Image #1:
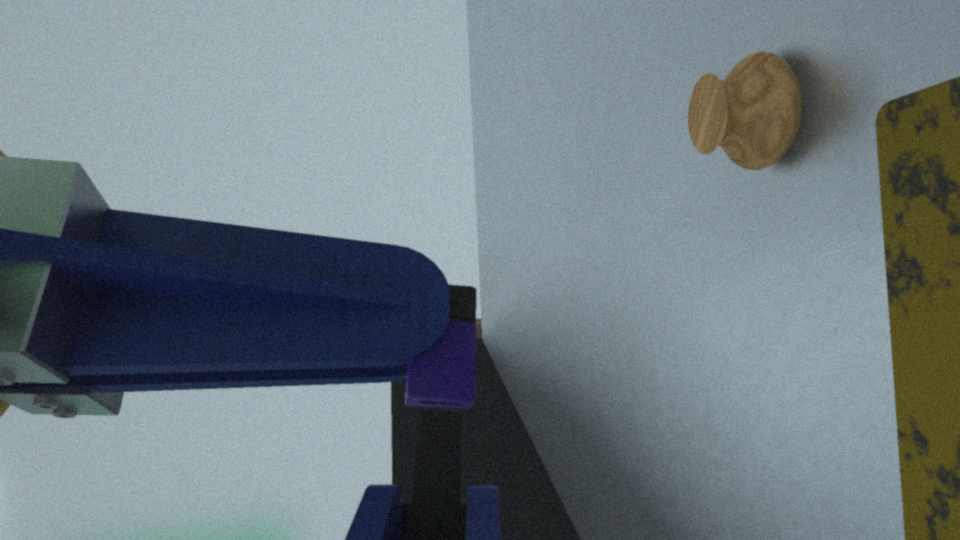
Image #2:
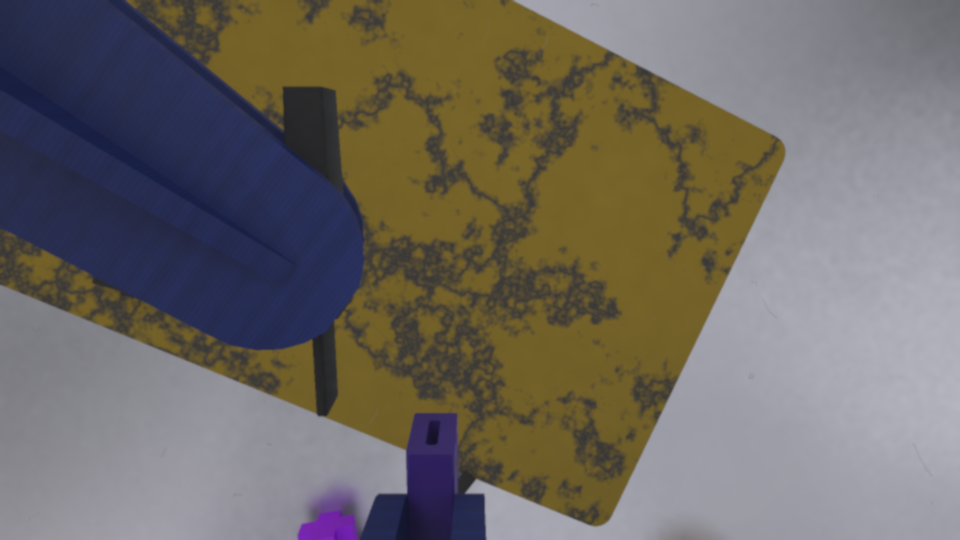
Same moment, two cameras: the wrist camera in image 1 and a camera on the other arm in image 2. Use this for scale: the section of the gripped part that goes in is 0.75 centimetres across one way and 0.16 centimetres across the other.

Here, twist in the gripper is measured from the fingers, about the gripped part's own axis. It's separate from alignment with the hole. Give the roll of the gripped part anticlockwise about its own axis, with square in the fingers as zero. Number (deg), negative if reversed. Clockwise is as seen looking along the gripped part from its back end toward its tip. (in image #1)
-10
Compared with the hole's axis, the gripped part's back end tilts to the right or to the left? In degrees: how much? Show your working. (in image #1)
Tip at [439, 411]
10 mm back along its center line: [437, 474]
If it were straight, that would be at [436, 474]
The difference has a component of 0.3 px to the right
At about 6.27 px/mm, that's 0.3 / 6.27 = 0.0 mm
Its back end leans asin(0.0 / 10) = 0° that way
Answer: 0 degrees
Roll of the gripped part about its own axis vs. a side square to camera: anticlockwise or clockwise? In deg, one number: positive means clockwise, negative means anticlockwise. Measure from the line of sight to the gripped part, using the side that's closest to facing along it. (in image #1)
6
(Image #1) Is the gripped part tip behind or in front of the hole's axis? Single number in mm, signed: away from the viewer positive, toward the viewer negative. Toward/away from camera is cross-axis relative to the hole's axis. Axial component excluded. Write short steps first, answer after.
Image #1: tip at [439, 411], hole at [439, 403]
Image #2: tip at [327, 405], hole at [433, 432]
Let g be the gap along the axis, d the offset away from image #1's camera, and s the offset to the right in image #1
s ≈ 0.0 mm
In image #1 it looks 1.4 mm out along the axis: 0.97 g + 0.24 d = 1.4
In image #2 it looks -15.3 mm across the axis (right is positive): 1.0 d - 0.03 s = -15.3
Solving: g = 5.2 mm, d = -15.3 mm
Answer: -15.3
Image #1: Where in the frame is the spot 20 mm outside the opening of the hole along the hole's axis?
[435, 514]
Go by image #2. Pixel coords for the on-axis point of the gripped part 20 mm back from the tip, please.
[320, 272]
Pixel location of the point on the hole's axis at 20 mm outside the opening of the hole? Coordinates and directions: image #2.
[430, 305]
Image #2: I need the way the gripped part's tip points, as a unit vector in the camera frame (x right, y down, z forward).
[0.00, 0.97, 0.22]
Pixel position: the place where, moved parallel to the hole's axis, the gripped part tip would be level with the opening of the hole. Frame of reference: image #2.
[329, 437]
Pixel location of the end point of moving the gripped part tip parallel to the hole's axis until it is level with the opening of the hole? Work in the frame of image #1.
[440, 381]
